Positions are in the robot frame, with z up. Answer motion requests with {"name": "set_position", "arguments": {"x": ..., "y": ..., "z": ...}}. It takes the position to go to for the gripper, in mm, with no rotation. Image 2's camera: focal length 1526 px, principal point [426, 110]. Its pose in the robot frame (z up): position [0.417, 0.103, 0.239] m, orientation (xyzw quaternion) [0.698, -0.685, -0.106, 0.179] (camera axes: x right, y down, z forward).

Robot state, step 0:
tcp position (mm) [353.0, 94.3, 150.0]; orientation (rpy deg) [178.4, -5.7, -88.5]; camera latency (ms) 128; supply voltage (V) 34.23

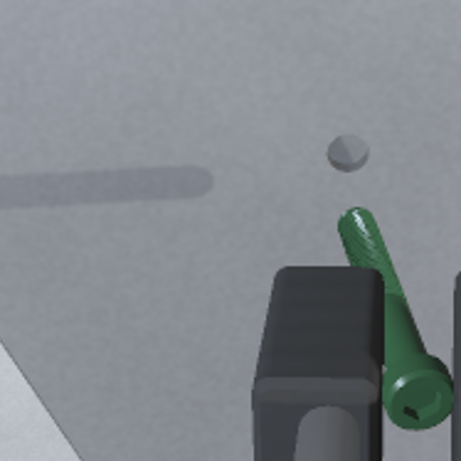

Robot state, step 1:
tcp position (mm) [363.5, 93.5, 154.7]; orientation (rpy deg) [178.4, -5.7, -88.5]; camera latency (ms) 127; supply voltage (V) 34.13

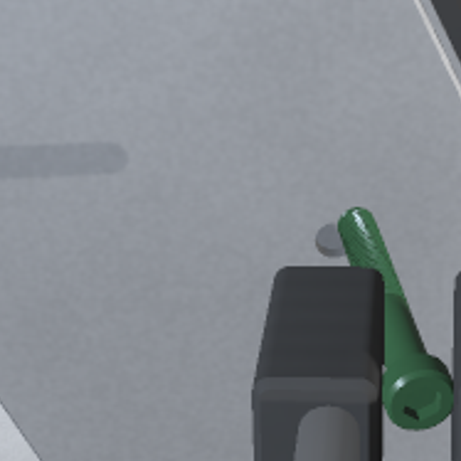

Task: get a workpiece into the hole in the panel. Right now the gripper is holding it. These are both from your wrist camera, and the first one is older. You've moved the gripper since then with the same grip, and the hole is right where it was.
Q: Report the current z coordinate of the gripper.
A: 154.7
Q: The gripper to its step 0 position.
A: {"name": "set_position", "arguments": {"x": 353.0, "y": 94.3, "z": 150.0}}
